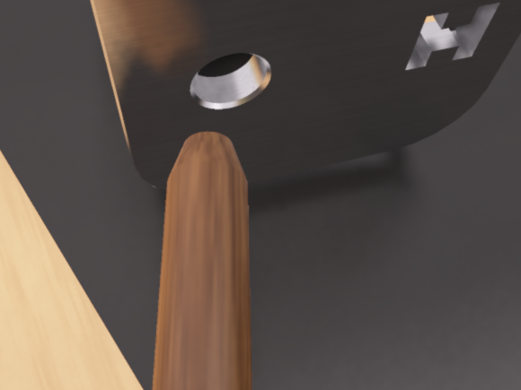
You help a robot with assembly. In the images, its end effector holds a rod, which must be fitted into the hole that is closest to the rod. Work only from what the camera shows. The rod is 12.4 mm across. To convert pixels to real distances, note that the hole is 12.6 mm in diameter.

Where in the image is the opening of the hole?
(231, 82)
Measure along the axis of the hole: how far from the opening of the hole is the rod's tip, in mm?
9.3 mm
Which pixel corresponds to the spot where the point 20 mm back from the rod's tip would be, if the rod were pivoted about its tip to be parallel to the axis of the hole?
(241, 259)
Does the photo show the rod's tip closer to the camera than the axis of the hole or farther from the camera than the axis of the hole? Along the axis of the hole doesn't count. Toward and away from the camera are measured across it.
farther
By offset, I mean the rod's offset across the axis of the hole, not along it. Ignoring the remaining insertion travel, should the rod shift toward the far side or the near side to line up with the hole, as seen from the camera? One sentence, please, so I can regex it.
It should shift toward the near side.
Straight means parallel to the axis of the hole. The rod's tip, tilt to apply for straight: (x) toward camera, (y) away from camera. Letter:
x
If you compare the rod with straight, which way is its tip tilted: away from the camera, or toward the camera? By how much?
Away from the camera, 6 degrees
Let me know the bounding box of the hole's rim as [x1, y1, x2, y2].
[194, 56, 267, 106]
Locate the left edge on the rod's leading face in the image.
(184, 149)
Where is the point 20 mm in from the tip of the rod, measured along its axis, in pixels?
(205, 260)
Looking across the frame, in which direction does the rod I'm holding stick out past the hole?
To the left.
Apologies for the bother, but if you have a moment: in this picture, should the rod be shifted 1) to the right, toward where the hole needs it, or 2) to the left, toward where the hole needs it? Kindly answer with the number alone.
1
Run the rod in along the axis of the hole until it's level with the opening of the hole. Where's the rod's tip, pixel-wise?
(195, 101)
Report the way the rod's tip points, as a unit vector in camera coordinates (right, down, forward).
[0.00, -0.82, 0.57]
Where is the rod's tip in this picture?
(208, 146)
